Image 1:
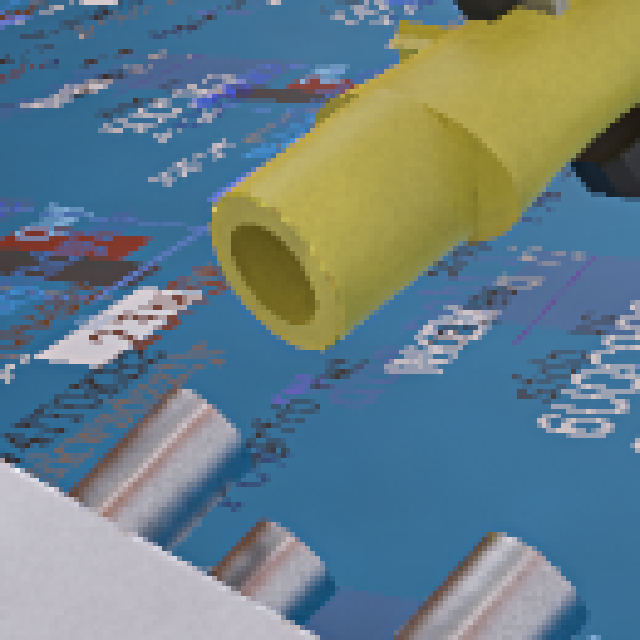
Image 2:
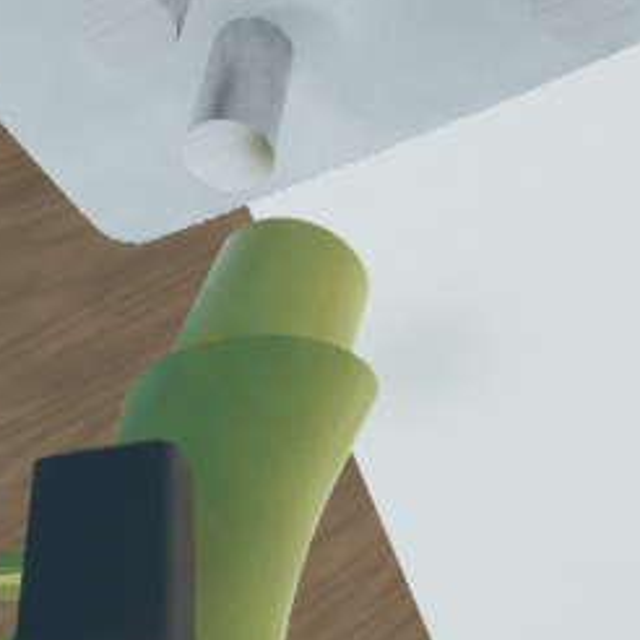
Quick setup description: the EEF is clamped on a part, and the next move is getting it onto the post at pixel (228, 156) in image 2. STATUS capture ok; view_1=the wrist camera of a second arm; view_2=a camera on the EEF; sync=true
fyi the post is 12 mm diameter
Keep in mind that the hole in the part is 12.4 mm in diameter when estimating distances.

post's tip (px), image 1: (212, 427)
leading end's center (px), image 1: (273, 274)
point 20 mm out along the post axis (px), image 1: (336, 302)
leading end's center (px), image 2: (293, 279)
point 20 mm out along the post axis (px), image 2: (200, 269)
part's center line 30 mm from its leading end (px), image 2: (219, 461)
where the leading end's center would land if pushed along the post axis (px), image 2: (304, 205)
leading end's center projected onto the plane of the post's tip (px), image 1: (186, 361)
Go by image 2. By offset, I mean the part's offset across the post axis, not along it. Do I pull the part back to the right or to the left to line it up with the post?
left
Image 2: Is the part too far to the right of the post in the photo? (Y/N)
Y
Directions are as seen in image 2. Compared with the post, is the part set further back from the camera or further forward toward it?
Further back
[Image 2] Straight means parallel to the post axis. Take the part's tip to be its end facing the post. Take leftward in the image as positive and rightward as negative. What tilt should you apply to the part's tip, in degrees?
9°
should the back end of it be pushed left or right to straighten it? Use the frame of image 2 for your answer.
right
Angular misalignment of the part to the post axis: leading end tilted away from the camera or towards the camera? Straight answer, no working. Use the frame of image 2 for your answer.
away
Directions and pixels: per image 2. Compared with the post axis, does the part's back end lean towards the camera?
yes
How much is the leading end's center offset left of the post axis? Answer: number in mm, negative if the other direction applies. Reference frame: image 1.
6.7
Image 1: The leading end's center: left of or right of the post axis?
left
